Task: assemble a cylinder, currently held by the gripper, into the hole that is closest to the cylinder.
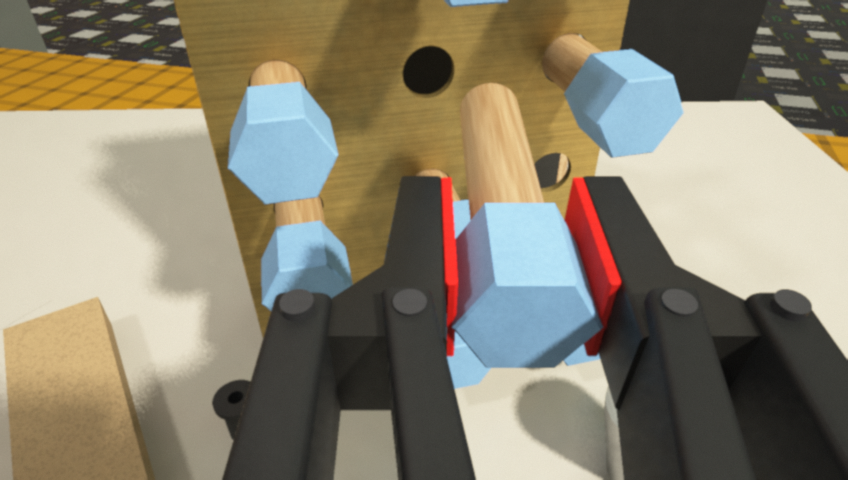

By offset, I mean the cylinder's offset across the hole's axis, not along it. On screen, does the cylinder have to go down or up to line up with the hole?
Down
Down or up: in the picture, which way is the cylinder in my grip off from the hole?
up
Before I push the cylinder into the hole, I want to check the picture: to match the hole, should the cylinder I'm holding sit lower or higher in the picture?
lower
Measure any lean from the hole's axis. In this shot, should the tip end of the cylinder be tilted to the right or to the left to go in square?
It should be tilted to the left.
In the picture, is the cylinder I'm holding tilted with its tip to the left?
No
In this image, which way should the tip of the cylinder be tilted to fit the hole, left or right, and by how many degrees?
Left, 13 degrees
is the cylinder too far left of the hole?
no
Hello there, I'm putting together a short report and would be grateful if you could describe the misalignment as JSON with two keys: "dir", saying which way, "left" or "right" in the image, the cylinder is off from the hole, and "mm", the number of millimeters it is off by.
{"dir": "right", "mm": 8}
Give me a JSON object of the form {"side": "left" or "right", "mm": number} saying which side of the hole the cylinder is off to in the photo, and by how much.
{"side": "right", "mm": 8}
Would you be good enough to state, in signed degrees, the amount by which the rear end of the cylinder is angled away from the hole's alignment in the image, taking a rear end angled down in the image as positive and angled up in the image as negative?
+4°
